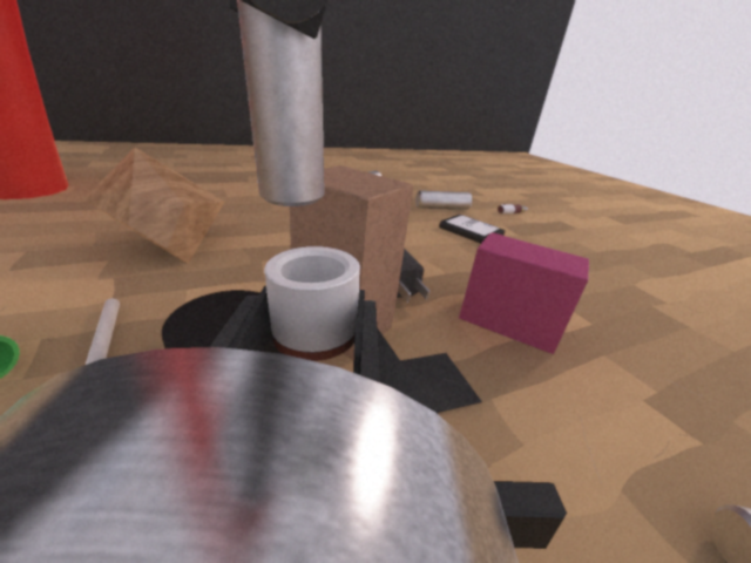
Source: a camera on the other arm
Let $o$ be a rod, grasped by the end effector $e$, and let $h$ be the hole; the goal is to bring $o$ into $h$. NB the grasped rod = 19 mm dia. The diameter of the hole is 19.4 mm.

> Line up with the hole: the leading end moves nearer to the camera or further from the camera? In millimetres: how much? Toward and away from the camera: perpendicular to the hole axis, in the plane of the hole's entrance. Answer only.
nearer, 10.4 mm
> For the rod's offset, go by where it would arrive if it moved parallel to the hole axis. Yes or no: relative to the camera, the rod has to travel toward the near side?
Yes
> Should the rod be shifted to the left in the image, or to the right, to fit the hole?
It should be shifted to the right.
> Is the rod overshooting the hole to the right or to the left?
left
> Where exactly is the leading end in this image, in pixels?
[292, 198]
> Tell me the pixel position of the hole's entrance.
[313, 265]
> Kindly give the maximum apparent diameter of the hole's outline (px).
65 px
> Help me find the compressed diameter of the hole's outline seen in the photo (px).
29 px
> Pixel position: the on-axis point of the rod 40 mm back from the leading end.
[281, 37]
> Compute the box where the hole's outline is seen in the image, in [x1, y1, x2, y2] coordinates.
[280, 251, 345, 280]
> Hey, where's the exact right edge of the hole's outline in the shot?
[344, 263]
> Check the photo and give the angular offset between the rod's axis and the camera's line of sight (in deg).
74°
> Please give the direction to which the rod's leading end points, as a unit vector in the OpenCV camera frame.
[-0.05, 0.87, 0.49]
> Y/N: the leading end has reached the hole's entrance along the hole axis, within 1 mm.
no
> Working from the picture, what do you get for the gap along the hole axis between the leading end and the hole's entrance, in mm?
17.4 mm
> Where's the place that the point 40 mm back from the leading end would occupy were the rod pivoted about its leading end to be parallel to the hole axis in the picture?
[281, 37]
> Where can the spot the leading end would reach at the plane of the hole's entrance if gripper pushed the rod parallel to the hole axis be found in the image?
[296, 251]
